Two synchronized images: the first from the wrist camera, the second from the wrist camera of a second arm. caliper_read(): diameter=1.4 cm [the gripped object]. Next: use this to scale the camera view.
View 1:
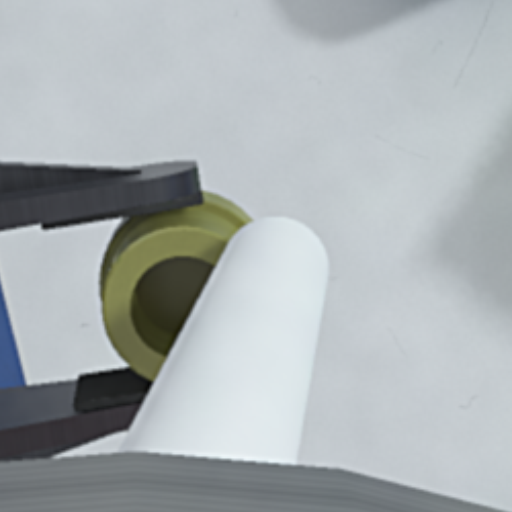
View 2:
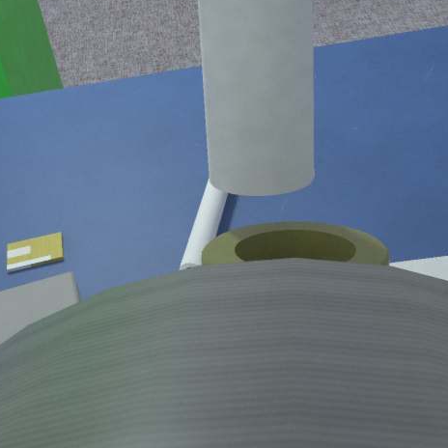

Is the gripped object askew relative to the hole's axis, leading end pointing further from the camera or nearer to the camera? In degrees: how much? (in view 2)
5° further
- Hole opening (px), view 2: (295, 248)
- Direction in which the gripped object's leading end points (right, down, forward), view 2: [0.03, 0.92, 0.40]
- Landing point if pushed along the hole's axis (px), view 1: (273, 261)
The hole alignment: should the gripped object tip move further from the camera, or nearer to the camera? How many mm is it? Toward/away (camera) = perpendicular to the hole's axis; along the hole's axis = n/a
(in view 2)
13 mm nearer
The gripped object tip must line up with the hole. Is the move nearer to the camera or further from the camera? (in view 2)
Nearer
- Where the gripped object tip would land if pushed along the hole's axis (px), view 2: (262, 216)
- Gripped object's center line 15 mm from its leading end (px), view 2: (257, 64)
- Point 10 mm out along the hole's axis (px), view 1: (181, 324)
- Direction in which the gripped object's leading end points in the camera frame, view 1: [0.18, -0.26, 0.95]
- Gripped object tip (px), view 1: (274, 269)
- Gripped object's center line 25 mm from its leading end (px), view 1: (260, 310)
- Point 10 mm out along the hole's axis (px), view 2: (295, 166)
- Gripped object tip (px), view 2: (261, 177)
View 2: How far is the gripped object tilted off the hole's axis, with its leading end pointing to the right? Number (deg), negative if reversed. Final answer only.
1
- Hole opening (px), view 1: (182, 308)
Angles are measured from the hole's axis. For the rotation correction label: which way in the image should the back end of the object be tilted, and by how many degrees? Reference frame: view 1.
Right, 5°
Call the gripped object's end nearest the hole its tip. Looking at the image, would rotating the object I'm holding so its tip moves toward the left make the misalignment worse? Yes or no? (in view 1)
No
